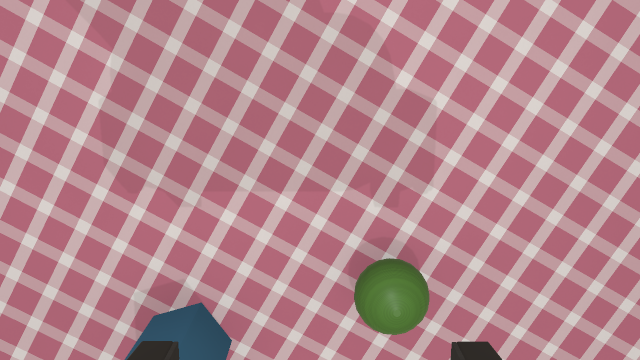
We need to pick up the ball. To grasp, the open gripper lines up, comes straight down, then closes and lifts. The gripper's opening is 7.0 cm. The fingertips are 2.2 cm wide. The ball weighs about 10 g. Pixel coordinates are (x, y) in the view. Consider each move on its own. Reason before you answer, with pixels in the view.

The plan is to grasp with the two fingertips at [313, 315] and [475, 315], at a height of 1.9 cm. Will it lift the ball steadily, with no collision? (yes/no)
Way in: clear.
The fingers overlap it by 1.4 cm from their tips.
Width at the pads: 3.0 cm
Once gripped, the pads press on it about 10° from head-on.
Weight: about 10 g
Center of mass: [391, 295], 0.6 cm horizontally from the middle of where it's gripped
The pads can hold that.
Answer: yes

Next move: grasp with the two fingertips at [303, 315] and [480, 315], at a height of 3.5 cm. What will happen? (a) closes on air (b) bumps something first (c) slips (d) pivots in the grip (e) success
Way in: clear.
Between the pads: nothing. They close 0.3 cm short of it.
Answer: a

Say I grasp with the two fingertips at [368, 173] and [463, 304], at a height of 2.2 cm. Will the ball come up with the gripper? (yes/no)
Way in: clear.
The fingers overlap it by 0.4 cm from their tips.
They only catch its edge, so the first finger pushes it aside.
Answer: no

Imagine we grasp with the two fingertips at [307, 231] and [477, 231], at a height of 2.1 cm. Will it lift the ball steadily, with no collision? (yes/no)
Way in: clear.
Between the pads: nothing. They close 0.4 cm to the side of it.
Answer: no
